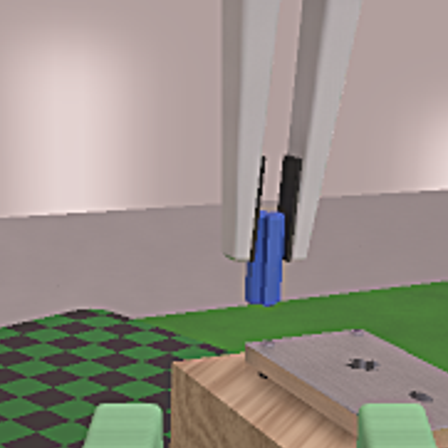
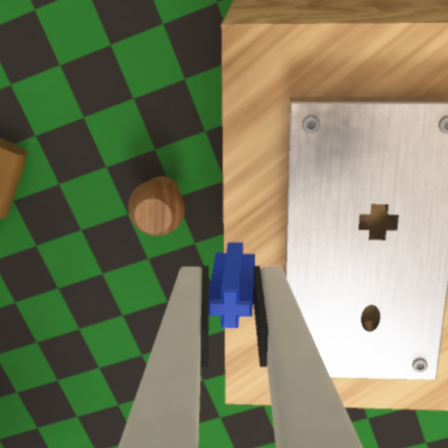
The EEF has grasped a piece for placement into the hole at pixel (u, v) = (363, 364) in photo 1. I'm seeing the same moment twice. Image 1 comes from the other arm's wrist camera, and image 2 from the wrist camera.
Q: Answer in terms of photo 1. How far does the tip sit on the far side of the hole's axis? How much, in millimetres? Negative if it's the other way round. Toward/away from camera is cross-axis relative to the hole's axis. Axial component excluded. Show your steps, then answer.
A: Photo 1: tip at (262,302), hole at (363,364)
Photo 2: tip at (235,259), hole at (378,222)
Let g be the gap along the axis, d the offset away from photo 1's camera, and s the offset to the right in photo 1
s ≈ -31.7 mm
In photo 1 it looks 15.5 mm out along the axis: 0.95 g + 0.33 d + 0.02 s = 15.5
In photo 2 it looks -35.6 mm across the axis (right is positive): 0.81 d + 0.59 s = -35.6
Solving: g = 24.2 mm, d = -20.9 mm
=> -20.9
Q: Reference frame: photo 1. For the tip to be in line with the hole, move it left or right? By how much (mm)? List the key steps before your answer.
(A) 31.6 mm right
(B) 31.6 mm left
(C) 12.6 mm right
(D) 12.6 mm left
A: Tip at (262,302), hole at (363,364)
Gap along the axis ≈ 24.2 mm
Pushed straight in, it lands at (258,380)
Its miss has a component of 103.7 px left
Scale that way ≈ 3.28 px/mm
Offset = 103.7 / 3.28 = 31.6 mm
=> A
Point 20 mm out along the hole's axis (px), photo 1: (368,303)
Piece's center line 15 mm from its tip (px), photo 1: (264,252)
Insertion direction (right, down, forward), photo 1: [-0.05, 0.96, 0.29]
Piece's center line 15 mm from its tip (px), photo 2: (232,286)
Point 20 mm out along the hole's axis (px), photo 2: (388,251)
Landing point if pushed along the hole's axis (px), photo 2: (239,223)
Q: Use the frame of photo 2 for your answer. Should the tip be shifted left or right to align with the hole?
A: Right
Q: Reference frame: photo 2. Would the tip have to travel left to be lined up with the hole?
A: No
